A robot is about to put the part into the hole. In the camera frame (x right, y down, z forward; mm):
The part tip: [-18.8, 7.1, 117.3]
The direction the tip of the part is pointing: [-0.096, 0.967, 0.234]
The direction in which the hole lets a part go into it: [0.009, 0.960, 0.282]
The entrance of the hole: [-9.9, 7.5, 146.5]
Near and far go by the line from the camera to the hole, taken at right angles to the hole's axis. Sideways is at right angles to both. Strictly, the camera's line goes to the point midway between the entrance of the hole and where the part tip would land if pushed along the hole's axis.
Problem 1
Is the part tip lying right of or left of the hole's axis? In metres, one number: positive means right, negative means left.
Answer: -0.0120
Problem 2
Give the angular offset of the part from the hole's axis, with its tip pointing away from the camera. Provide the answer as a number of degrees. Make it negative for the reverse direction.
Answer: -2
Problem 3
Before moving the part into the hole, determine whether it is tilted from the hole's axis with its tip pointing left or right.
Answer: left
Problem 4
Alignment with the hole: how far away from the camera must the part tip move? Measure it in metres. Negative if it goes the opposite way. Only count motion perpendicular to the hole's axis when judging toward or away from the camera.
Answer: 0.0266
